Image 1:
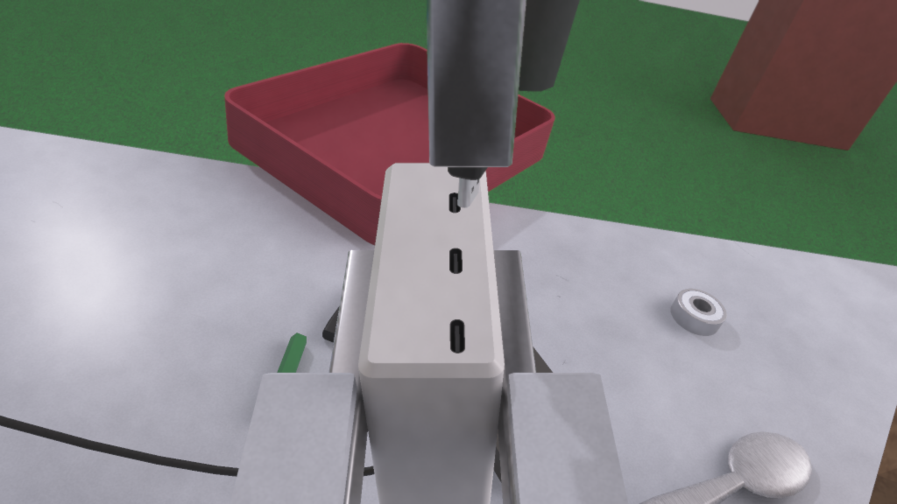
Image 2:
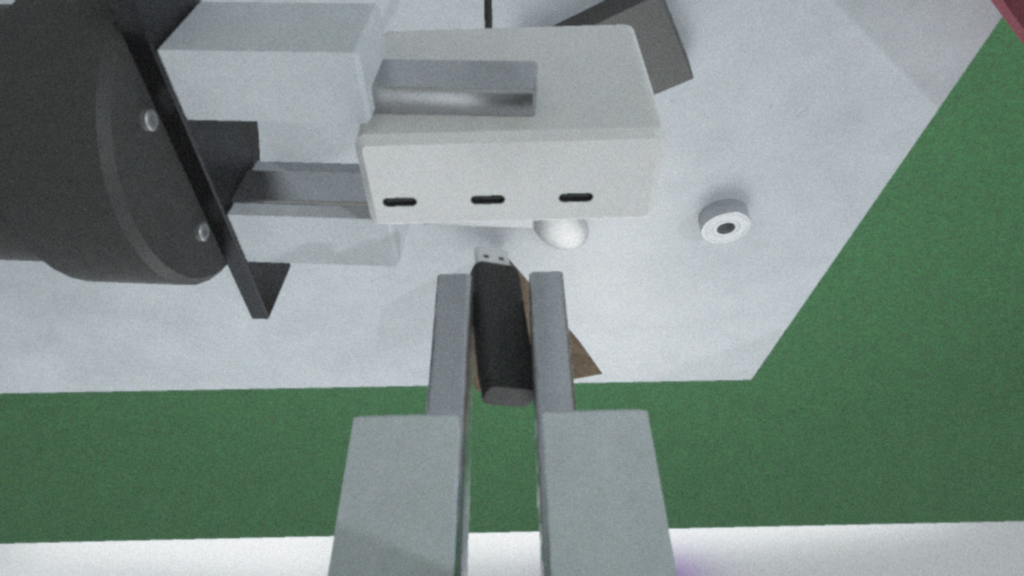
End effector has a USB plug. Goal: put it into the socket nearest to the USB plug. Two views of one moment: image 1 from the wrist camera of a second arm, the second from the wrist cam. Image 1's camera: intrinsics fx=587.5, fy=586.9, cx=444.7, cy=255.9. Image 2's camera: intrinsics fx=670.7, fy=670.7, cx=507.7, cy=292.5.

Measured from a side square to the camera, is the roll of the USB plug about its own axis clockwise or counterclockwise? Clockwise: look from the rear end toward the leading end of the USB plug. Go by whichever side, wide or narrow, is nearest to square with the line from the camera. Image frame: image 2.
Clockwise

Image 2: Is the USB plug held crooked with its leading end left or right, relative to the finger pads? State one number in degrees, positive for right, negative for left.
-5

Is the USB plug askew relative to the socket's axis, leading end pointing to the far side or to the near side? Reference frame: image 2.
Near side

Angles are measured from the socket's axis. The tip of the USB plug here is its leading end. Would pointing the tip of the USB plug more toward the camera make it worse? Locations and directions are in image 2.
Yes

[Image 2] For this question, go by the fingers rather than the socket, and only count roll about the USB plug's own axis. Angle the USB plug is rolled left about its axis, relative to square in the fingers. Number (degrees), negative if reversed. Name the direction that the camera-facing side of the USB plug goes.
-20

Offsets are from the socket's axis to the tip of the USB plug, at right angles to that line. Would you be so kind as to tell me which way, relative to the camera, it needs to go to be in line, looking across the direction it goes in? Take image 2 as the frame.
Toward the camera

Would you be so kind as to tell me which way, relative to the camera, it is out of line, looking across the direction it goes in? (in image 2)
Away from the camera

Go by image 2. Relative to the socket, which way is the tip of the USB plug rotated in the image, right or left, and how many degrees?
Left, 5 degrees

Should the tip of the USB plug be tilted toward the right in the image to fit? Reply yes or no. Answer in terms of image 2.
yes

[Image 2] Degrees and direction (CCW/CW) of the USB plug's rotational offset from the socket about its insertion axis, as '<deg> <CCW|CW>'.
20 CW

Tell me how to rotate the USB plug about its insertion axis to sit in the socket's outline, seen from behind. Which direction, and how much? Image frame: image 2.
Counterclockwise, 20 degrees
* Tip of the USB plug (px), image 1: (468, 198)
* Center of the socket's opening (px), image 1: (455, 260)
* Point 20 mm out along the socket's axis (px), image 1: (457, 183)
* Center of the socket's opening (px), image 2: (487, 199)
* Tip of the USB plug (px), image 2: (490, 251)
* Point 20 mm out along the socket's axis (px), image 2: (487, 255)
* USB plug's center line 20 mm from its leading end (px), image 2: (499, 317)
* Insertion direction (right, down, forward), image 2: [-0.01, -0.73, 0.68]
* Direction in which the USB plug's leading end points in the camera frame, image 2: [-0.11, -0.75, 0.66]
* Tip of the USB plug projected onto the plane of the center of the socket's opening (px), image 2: (491, 207)
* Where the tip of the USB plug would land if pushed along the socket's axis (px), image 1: (466, 258)
